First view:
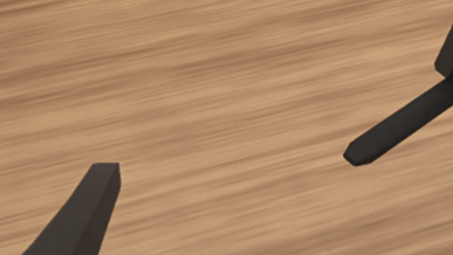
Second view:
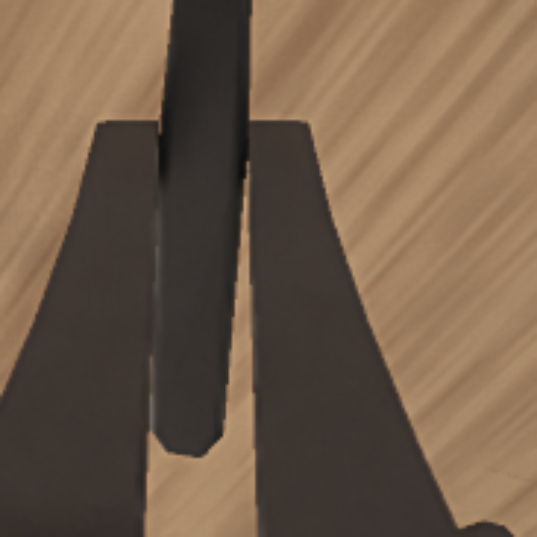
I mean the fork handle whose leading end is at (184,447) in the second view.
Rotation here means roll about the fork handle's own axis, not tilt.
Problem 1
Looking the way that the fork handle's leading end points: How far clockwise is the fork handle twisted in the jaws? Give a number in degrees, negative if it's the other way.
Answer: 9.4
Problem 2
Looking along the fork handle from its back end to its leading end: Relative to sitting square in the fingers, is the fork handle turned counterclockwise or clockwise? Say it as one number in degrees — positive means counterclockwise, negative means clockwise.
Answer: -9.4
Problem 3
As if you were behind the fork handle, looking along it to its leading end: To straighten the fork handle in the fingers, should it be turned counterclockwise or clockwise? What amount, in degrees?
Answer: counterclockwise, 9.4 degrees
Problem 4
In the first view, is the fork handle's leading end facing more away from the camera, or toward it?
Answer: toward
